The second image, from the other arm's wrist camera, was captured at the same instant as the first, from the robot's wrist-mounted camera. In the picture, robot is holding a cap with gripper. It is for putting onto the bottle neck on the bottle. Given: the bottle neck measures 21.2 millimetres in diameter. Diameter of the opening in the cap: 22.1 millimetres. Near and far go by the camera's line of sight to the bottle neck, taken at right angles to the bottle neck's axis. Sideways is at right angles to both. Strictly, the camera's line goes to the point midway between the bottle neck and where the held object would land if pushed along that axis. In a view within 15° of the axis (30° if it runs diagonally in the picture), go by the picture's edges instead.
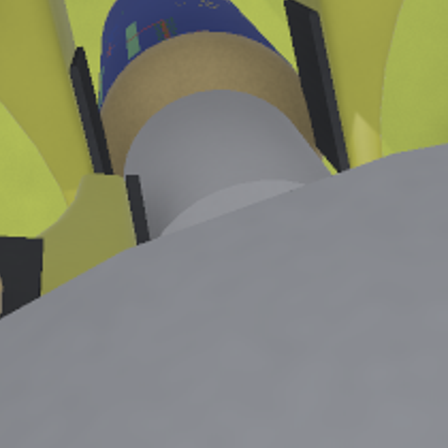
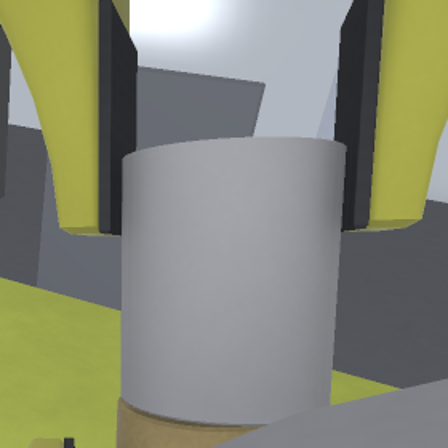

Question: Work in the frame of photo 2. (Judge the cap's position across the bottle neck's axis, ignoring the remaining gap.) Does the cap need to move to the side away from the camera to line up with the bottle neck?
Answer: Yes
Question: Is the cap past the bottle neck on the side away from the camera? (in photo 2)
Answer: No
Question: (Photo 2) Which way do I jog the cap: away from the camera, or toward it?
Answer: away
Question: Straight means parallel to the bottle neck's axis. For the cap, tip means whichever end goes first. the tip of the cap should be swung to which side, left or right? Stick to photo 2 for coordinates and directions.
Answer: left
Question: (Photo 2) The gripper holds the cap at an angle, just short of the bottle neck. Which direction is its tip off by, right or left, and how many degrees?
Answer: Right, 2 degrees
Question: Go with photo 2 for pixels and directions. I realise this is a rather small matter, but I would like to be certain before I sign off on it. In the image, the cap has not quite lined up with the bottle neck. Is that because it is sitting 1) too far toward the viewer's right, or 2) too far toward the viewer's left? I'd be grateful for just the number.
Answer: 1
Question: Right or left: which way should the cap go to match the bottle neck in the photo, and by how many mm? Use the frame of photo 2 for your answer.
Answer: Left, 3.0 mm
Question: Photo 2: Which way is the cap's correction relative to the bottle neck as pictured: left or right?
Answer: Left
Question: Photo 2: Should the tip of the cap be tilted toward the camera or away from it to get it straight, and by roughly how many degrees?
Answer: Away from the camera, 2°
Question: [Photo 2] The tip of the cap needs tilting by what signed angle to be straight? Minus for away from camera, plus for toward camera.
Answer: -2°
